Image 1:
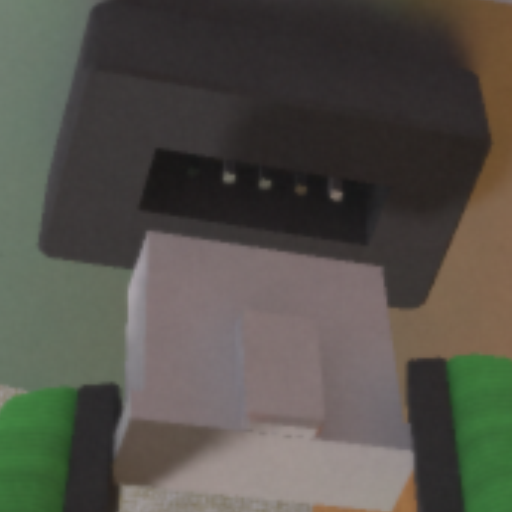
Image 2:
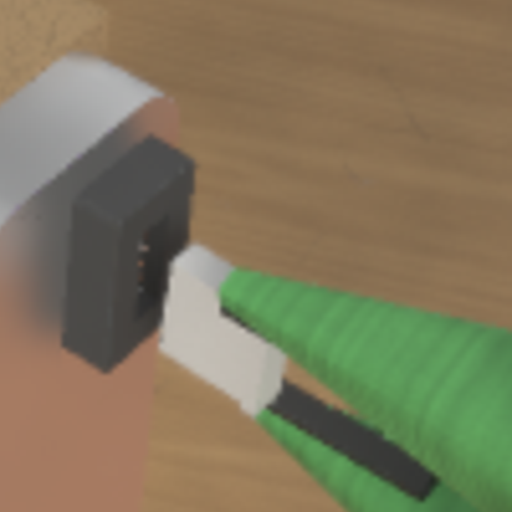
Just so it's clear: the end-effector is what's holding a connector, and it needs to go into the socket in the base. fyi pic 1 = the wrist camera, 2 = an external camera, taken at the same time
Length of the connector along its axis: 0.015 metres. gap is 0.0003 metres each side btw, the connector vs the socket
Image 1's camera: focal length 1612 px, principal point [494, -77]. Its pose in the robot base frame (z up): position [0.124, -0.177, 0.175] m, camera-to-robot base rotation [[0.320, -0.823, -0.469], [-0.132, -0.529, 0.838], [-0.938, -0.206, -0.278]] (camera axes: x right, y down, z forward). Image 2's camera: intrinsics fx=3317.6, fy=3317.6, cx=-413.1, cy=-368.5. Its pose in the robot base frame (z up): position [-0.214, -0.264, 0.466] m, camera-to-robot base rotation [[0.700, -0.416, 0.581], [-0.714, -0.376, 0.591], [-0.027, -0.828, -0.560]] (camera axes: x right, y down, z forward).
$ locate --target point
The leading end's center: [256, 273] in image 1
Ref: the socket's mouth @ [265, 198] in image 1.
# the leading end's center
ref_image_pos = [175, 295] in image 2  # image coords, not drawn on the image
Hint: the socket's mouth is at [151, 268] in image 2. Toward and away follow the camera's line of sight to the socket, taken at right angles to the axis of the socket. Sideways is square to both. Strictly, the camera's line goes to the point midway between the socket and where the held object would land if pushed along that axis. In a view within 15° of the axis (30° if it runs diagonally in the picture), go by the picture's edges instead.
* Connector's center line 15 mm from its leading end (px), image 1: [266, 460]
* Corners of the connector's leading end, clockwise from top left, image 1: [148, 227], [381, 263], [357, 316], [128, 283]
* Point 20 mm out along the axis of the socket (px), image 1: [270, 433]
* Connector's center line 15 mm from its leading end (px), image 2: [272, 357]
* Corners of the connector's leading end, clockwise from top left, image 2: [170, 261], [194, 241], [180, 328], [156, 348]
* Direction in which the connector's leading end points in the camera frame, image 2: [-0.71, -0.40, 0.58]
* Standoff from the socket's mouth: 0.0052 m
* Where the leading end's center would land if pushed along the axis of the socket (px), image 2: [142, 275]
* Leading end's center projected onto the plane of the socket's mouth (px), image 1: [256, 219]
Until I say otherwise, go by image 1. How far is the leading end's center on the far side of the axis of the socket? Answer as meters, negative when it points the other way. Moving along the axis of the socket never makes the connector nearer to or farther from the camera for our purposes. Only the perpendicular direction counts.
+0.0018
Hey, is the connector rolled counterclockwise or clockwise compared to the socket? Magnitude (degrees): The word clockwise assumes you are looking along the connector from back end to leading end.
Clockwise, 2 degrees
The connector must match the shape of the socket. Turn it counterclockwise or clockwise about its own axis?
Counterclockwise
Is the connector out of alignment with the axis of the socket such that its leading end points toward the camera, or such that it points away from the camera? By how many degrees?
Toward, 1 degree
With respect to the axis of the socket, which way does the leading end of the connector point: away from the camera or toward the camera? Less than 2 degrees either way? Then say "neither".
neither
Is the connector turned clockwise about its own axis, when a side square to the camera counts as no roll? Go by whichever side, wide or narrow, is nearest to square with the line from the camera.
Yes
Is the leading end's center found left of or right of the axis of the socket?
Left
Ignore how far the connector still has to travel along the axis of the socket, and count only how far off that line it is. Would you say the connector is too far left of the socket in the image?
Yes
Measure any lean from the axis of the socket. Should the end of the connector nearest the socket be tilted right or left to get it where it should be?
right
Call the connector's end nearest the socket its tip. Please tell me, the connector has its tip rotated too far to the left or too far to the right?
Too far to the left.
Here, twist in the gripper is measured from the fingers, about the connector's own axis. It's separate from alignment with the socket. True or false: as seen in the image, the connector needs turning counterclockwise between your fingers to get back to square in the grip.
True
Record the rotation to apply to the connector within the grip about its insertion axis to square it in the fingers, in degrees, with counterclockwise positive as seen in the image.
+20°
